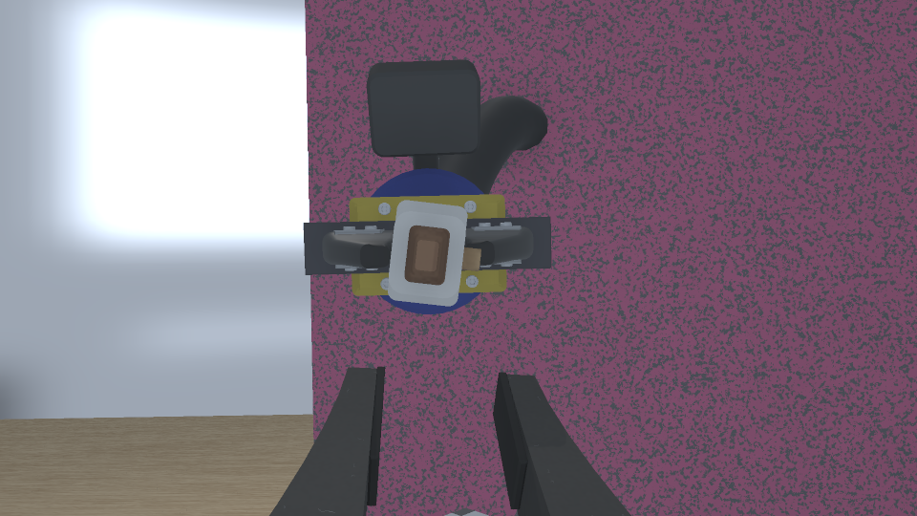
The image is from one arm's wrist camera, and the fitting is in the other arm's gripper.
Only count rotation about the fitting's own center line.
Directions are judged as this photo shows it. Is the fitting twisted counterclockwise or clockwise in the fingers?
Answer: Clockwise
